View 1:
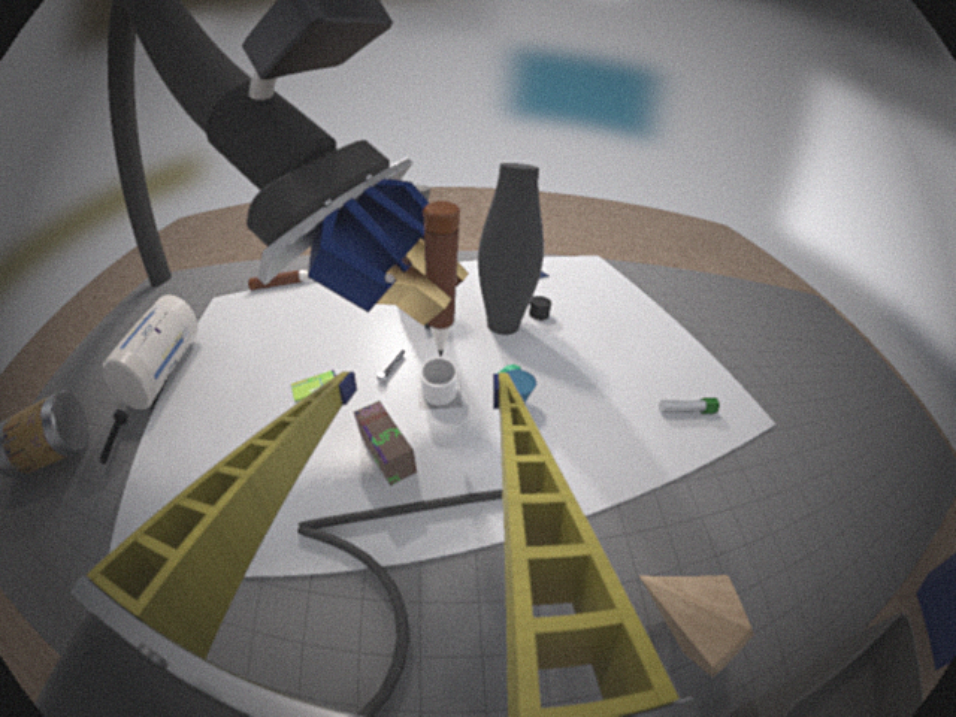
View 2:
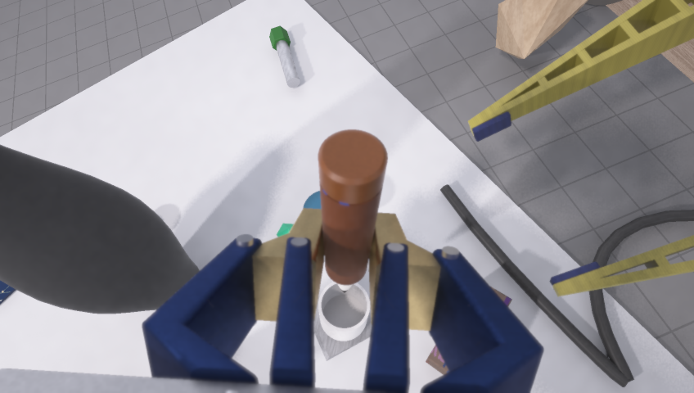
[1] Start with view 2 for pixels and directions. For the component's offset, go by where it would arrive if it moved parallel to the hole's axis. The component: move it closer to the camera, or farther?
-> Closer

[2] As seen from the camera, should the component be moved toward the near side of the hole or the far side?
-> near
